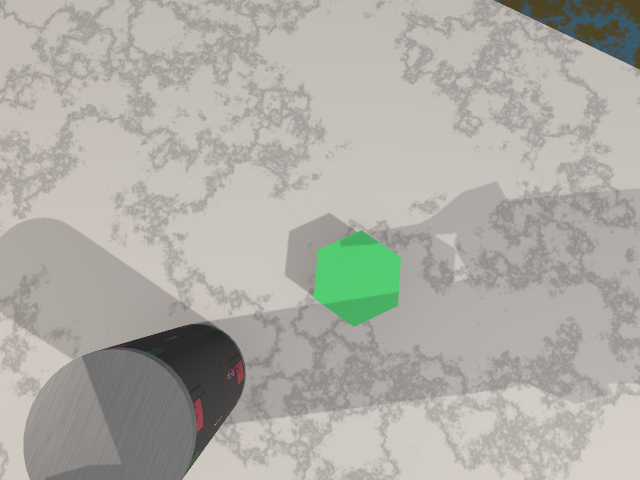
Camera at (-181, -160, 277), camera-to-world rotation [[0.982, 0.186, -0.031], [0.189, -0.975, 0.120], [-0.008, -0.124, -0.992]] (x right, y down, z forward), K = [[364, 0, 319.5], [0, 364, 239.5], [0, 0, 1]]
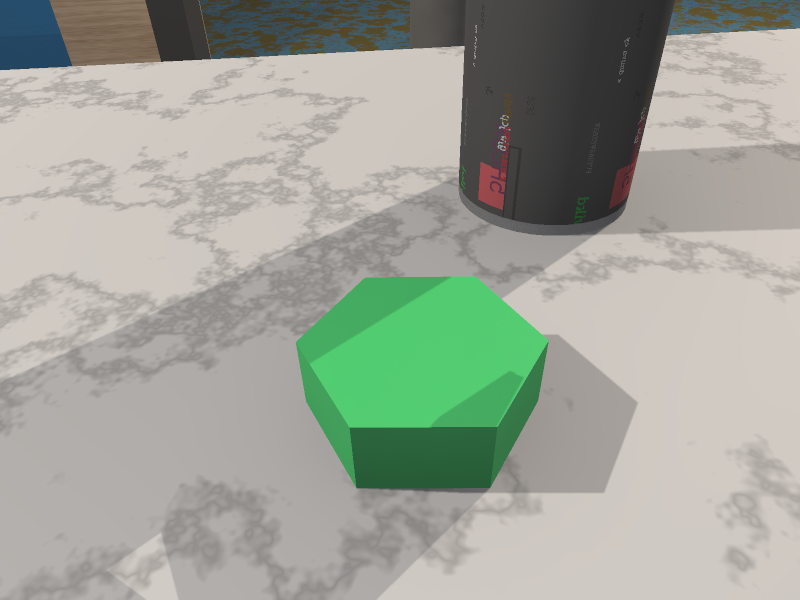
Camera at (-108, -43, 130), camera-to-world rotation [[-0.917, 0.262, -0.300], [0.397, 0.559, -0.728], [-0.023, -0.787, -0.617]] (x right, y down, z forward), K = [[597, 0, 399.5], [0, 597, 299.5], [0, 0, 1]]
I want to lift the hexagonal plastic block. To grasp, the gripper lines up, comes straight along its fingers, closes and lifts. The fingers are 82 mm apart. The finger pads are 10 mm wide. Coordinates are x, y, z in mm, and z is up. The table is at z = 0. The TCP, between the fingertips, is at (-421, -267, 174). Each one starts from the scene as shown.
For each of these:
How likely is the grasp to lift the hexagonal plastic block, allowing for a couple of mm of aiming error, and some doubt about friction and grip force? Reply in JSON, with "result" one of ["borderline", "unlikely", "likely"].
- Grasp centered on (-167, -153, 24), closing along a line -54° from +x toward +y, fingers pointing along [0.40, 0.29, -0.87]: {"result": "borderline"}
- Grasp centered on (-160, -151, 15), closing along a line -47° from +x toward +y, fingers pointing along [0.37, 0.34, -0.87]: {"result": "likely"}
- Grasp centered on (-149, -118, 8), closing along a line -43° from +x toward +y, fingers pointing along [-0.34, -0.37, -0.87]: {"result": "unlikely"}
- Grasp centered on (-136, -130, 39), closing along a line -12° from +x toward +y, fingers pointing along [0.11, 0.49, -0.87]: {"result": "unlikely"}
